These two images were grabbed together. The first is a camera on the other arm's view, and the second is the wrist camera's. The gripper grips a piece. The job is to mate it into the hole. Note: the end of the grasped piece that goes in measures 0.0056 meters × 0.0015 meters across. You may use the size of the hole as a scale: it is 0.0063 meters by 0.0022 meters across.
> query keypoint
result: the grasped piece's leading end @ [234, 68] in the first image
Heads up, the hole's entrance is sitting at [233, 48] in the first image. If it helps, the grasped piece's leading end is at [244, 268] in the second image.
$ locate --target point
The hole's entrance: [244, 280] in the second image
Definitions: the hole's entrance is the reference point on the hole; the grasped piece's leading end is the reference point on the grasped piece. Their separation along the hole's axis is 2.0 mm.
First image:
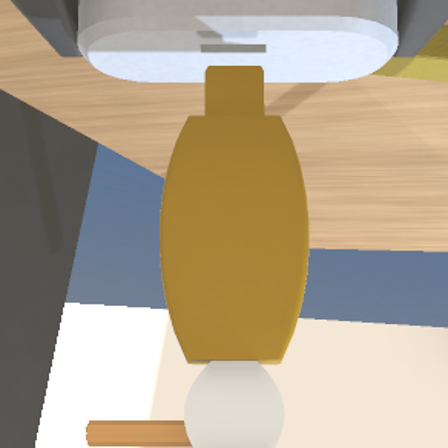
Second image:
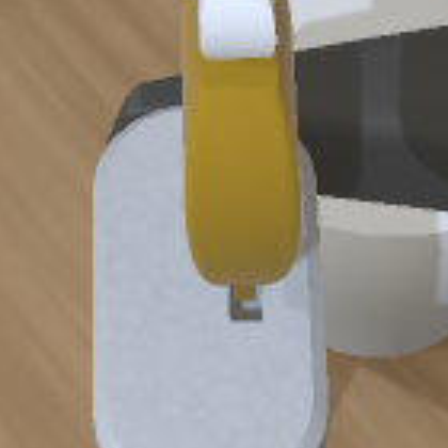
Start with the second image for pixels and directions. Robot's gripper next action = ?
It's lined up and straight, so guide it straight in.
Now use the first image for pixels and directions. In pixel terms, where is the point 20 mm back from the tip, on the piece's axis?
[234, 272]
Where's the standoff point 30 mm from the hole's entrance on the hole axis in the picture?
[233, 358]
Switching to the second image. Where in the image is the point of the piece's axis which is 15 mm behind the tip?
[240, 150]
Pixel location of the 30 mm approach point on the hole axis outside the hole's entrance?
[237, 27]
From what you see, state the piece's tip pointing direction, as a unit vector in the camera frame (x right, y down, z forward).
[0.02, 0.47, 0.88]
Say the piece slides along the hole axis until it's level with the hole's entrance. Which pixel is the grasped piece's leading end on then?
[244, 282]
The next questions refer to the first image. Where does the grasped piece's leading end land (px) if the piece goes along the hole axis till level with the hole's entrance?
[234, 48]
